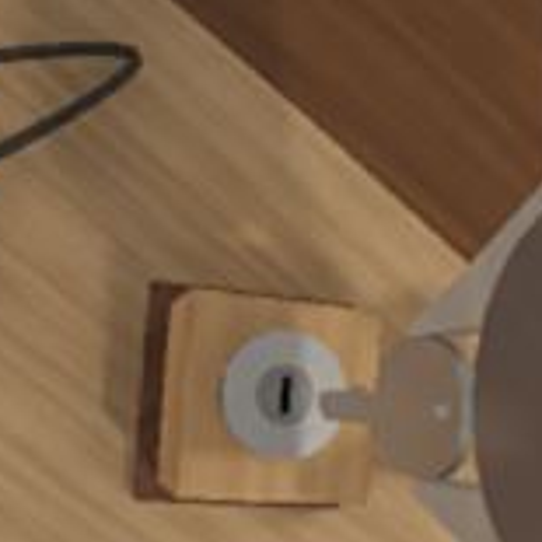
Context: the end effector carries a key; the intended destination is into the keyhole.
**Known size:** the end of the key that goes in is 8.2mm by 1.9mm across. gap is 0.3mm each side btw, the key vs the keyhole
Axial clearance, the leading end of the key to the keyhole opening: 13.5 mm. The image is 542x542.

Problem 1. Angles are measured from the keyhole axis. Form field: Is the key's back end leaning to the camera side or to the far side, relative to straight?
The back end leans 12.4° to the far side.
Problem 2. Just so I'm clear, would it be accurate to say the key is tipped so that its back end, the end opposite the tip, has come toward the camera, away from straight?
No
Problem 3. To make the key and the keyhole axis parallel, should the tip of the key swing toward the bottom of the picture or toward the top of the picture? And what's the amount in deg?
1.2° down
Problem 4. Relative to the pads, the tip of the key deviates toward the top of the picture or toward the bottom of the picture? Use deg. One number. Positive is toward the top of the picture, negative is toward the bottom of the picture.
2.9
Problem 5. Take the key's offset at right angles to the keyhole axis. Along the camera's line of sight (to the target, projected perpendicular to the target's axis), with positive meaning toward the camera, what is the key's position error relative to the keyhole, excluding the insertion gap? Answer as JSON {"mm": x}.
{"mm": -4}
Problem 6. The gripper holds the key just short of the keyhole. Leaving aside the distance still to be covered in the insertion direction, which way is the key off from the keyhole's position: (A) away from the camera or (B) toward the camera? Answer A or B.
A
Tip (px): (321, 400)
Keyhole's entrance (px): (285, 395)
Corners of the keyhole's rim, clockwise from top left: (281, 375), (292, 376), (289, 414), (278, 413)
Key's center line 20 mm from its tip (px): (373, 404)
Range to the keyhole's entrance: 18.2 cm
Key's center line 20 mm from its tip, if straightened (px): (354, 401)
